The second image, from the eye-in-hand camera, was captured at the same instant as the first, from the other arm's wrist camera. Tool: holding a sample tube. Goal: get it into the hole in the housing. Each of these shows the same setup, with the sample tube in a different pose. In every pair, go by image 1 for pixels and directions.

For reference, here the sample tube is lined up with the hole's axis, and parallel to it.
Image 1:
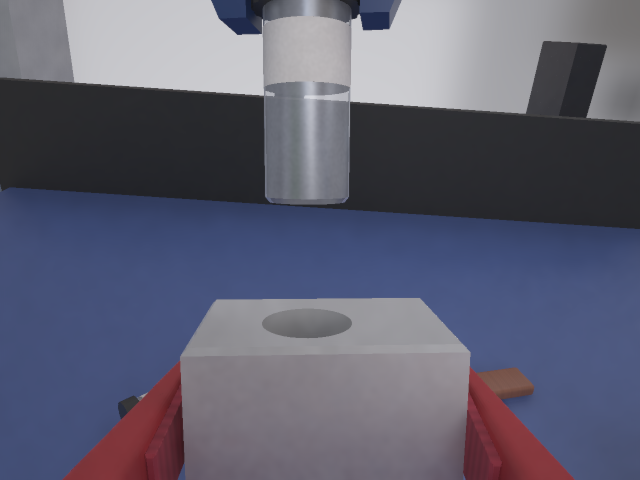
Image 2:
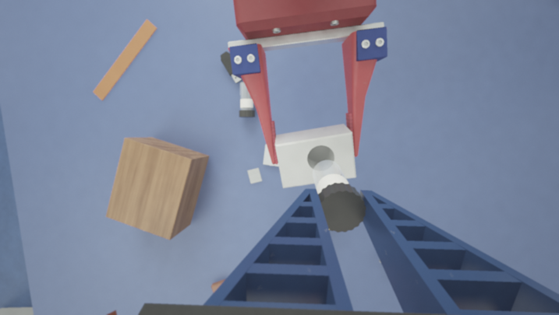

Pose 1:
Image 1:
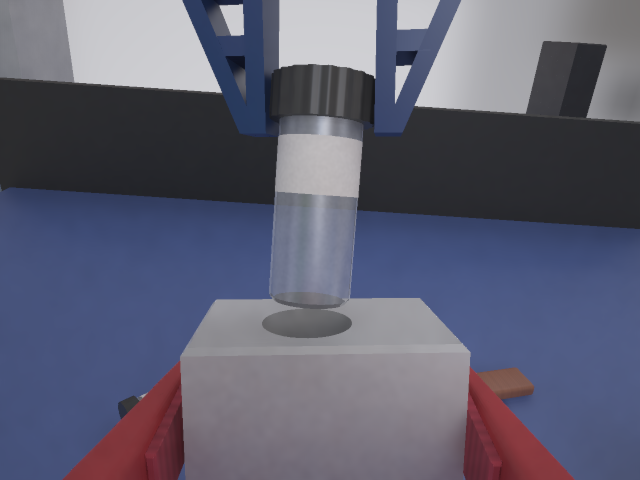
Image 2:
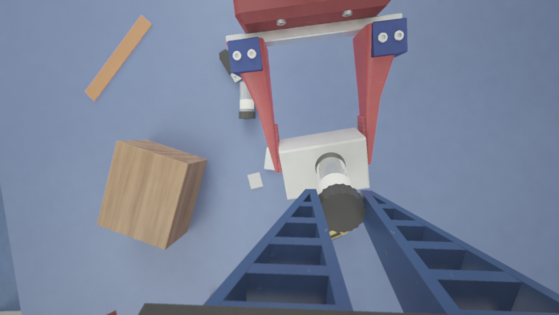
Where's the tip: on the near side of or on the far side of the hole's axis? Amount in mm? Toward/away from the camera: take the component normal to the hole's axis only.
0 mm
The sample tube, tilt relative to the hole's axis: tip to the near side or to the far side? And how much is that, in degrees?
near side, 3 degrees
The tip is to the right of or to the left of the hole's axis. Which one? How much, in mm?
0 mm
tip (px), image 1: [309, 299]
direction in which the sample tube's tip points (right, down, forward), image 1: [-0.07, 0.99, 0.10]
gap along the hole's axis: 5 mm

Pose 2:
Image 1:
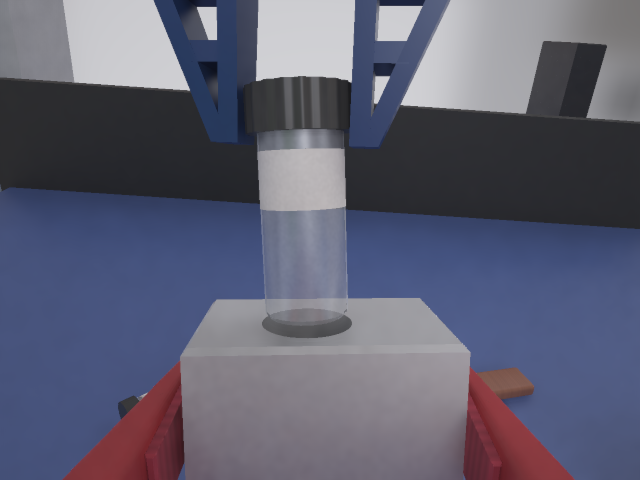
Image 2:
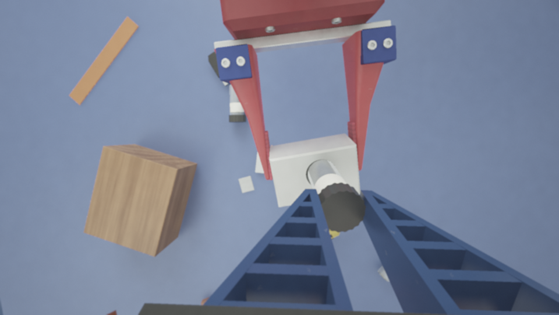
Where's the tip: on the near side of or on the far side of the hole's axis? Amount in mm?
near side, 2 mm
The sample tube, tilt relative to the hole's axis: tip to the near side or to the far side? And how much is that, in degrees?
near side, 1 degree
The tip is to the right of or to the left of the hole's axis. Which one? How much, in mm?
0 mm
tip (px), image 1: [307, 313]
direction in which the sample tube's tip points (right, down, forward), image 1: [0.03, 0.99, 0.15]
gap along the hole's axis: 2 mm
